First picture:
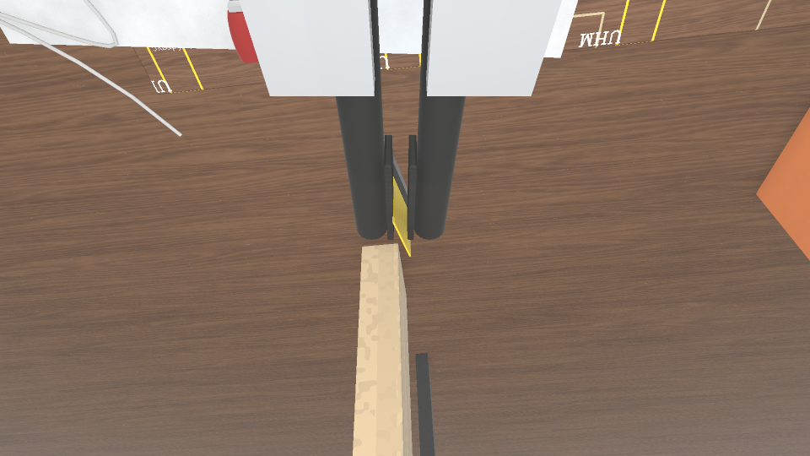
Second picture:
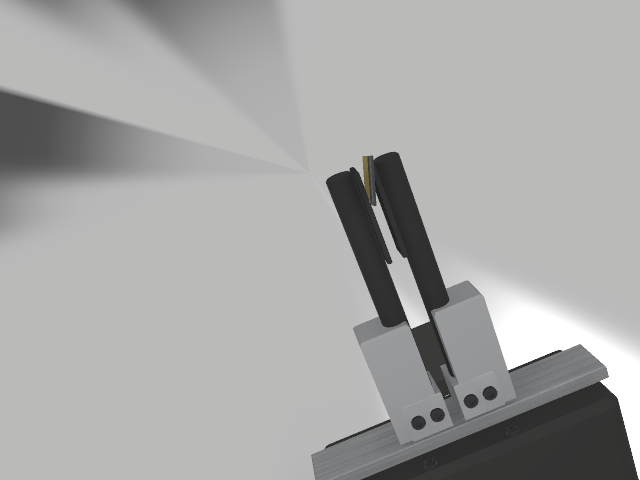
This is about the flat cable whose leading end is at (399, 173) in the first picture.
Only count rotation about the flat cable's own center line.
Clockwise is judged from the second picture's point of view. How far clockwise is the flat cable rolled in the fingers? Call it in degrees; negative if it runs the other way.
+18

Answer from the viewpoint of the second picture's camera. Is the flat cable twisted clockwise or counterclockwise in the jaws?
Clockwise

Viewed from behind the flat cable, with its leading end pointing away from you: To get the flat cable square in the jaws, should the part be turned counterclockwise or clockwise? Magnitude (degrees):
Clockwise, 18°
